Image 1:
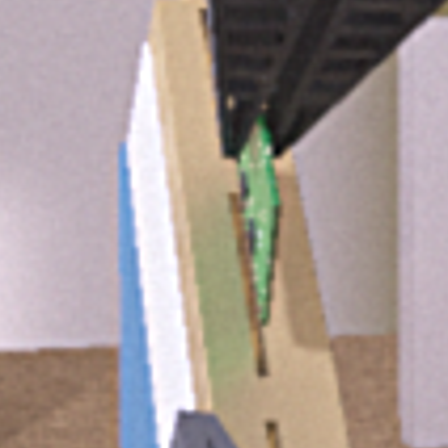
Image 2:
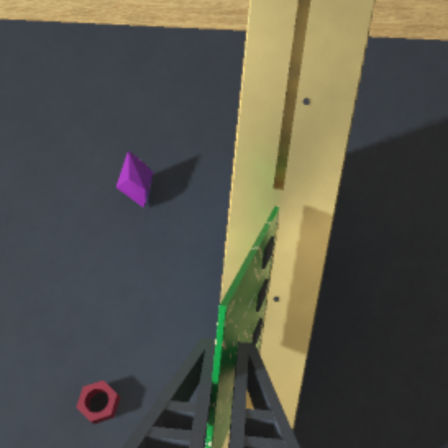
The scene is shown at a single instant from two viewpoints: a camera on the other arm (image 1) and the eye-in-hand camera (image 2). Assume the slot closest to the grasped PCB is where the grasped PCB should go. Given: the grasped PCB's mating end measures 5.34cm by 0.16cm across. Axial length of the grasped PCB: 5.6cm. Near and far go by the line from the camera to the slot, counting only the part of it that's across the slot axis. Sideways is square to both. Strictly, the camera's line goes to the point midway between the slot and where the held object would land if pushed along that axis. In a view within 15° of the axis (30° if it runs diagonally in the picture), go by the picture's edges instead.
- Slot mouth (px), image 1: [248, 280]
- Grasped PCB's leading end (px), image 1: [250, 234]
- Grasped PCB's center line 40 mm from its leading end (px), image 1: [256, 146]
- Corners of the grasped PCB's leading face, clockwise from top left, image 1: [233, 152], [239, 152], [268, 323], [261, 324]
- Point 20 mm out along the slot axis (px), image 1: [262, 240]
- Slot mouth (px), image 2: [263, 296]
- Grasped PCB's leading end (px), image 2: [266, 283]
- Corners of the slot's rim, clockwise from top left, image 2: [268, 221], [278, 223], [258, 362], [249, 360]
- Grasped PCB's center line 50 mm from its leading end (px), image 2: [221, 385]
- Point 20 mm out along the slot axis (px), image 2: [257, 332]
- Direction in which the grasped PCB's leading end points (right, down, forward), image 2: [0.24, -0.42, 0.88]
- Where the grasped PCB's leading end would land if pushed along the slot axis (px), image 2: [268, 271]
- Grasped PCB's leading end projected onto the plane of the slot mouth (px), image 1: [245, 248]
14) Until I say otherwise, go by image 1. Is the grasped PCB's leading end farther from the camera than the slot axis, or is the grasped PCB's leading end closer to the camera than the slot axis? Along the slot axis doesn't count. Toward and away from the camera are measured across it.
Farther
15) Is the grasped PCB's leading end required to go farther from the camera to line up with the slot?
No
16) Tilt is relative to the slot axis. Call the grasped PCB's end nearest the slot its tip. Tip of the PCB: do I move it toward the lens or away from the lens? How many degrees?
Toward the lens, 3°
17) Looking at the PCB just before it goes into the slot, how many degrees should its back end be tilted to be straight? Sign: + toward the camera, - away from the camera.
-3°
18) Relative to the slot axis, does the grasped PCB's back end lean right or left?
Left
